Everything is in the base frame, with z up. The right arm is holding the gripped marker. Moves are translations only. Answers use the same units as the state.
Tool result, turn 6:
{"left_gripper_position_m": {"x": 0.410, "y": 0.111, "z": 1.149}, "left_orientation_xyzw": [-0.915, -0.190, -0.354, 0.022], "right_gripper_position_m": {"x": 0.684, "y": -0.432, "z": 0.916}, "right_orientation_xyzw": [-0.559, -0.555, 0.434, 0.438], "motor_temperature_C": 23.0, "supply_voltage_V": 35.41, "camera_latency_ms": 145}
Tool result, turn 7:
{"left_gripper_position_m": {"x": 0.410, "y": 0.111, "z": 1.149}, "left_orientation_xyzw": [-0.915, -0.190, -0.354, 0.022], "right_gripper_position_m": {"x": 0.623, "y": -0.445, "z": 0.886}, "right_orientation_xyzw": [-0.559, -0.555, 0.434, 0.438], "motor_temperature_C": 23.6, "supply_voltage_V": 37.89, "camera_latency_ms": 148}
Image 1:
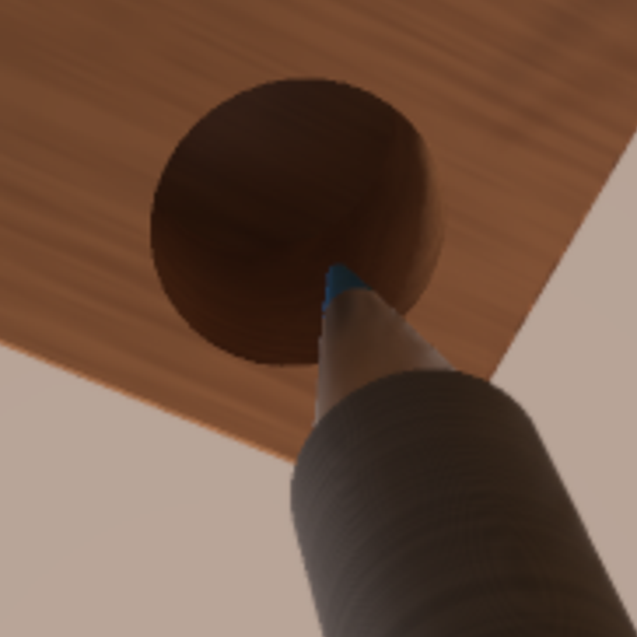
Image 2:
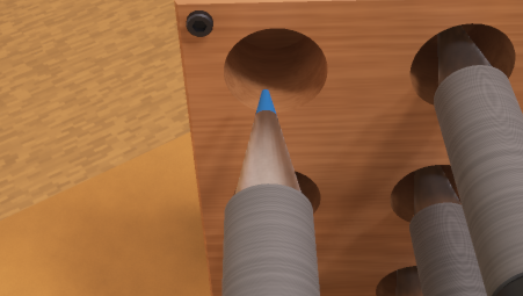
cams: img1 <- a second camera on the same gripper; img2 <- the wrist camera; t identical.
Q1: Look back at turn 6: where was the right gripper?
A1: {"x": 0.684, "y": -0.432, "z": 0.916}

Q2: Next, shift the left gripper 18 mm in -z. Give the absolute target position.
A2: {"x": 0.410, "y": 0.111, "z": 1.131}
